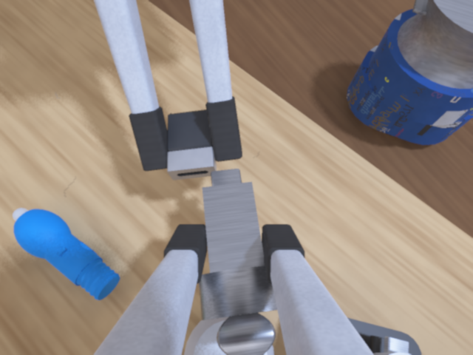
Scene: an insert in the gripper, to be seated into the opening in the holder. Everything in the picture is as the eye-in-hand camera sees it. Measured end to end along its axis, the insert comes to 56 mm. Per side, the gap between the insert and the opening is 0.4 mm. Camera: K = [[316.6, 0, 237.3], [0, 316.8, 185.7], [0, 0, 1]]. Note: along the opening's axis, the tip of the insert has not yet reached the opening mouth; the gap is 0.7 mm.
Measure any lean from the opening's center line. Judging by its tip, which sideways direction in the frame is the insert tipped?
Left
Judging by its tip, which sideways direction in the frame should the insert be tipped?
Right
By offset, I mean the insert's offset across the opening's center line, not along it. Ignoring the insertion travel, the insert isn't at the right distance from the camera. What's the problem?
It's too close to the camera.
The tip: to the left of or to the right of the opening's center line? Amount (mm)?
11.1 mm right
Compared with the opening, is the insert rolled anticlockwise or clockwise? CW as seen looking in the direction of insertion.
Clockwise
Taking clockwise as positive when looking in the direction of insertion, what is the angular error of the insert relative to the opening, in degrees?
6°
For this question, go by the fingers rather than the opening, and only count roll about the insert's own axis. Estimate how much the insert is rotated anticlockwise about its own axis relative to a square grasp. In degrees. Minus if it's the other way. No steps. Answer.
0
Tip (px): (225, 170)
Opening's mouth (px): (192, 173)
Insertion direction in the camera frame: [-0.08, -0.92, 0.38]
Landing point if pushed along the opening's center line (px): (225, 168)
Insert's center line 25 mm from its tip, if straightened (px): (230, 243)
